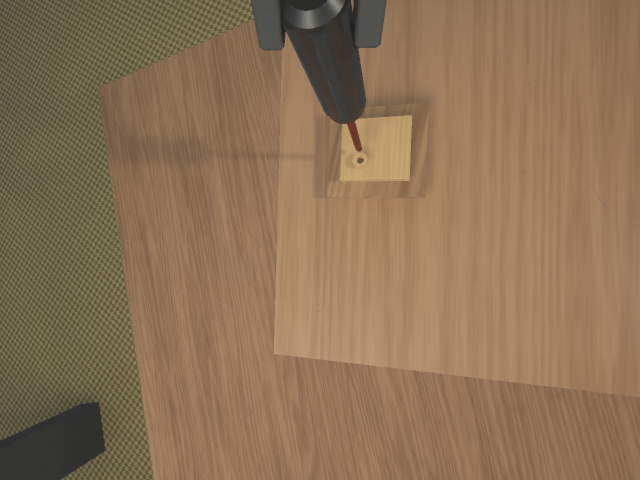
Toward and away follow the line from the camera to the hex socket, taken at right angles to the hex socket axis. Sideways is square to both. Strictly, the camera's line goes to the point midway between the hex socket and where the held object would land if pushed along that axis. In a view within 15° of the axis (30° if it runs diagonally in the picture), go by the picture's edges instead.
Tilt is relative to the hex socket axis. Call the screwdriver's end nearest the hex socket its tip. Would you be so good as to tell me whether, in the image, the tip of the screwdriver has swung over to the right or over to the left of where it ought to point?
It has swung 3° over to the left.
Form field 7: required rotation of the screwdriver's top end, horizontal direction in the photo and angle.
Left, 3°
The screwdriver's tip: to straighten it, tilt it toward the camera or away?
Toward, by 2°.
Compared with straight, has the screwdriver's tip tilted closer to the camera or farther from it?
Farther from the camera.
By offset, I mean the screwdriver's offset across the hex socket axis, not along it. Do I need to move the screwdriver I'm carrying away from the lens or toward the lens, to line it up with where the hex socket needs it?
I need to move it toward the lens.
